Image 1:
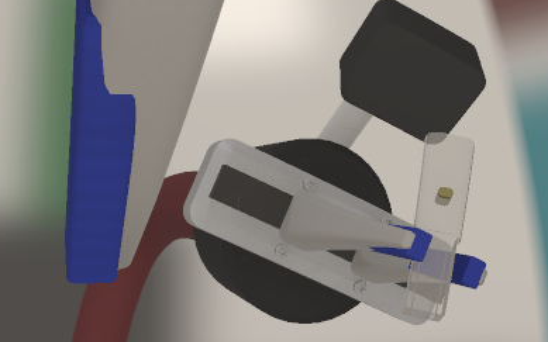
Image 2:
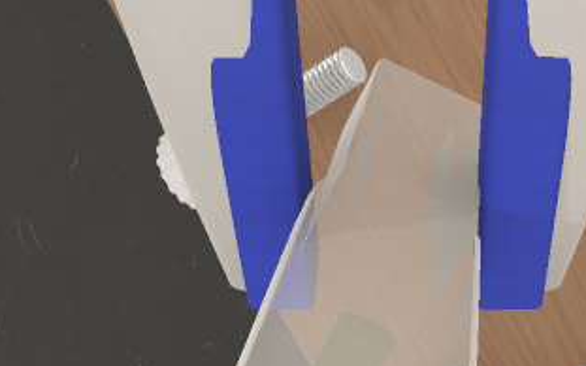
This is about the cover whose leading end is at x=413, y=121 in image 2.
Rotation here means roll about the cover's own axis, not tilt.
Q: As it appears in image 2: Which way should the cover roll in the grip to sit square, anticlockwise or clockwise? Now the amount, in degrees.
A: anticlockwise, 26°
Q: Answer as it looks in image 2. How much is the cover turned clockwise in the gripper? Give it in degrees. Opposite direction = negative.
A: 26
